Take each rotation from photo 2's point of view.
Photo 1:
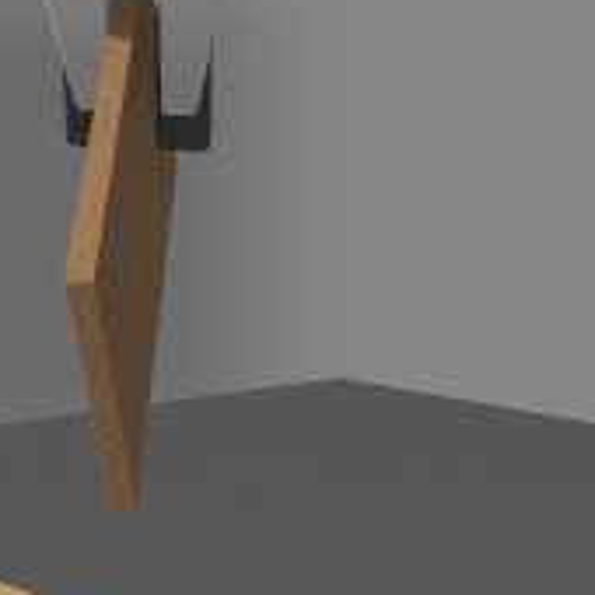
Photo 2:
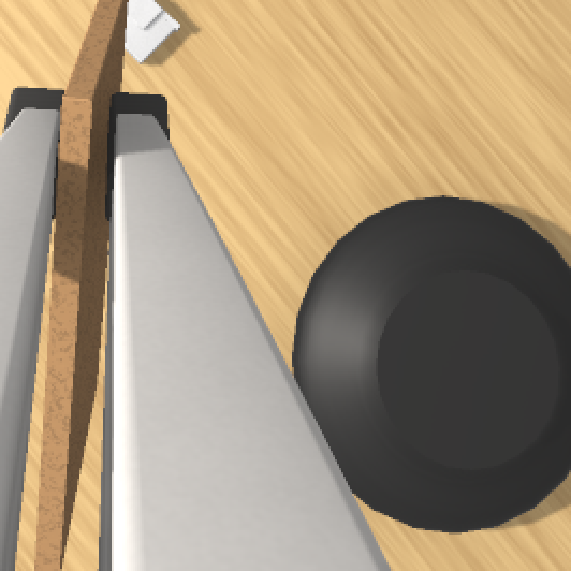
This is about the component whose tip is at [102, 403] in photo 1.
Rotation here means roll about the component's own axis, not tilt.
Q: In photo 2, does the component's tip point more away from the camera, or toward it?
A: away
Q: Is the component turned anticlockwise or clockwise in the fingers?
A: clockwise
